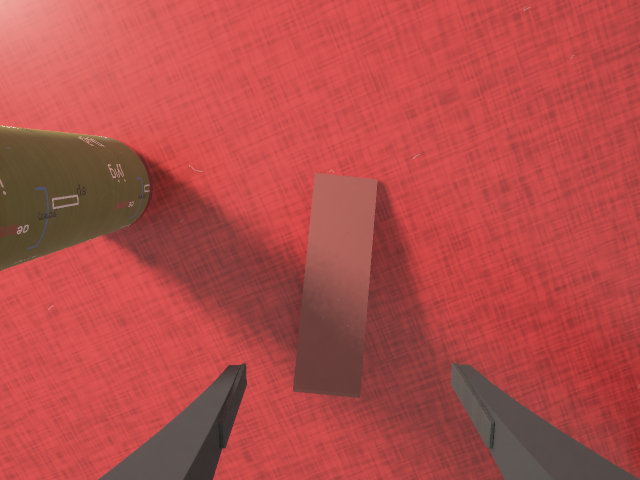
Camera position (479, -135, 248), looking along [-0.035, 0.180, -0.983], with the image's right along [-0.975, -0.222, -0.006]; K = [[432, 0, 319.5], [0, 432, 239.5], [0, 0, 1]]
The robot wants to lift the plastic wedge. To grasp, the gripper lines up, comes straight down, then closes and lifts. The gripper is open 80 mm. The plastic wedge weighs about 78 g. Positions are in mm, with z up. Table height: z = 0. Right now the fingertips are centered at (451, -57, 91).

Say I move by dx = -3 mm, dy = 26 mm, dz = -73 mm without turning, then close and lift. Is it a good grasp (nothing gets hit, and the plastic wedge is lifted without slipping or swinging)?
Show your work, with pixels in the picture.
Open fingertips: (264, 353) and (405, 353)
Their height above the table: 18 mm
Way in: clear.
The fingers overlap it by 21 mm from their tips.
Width at the pads: 35 mm
Once gripped, the pads press on it head-on.
Weight: about 78 g
Center of mass: (333, 305), 28 mm horizontally from the middle of where it's gripped
The pads can hold that.
Answer: Yes.
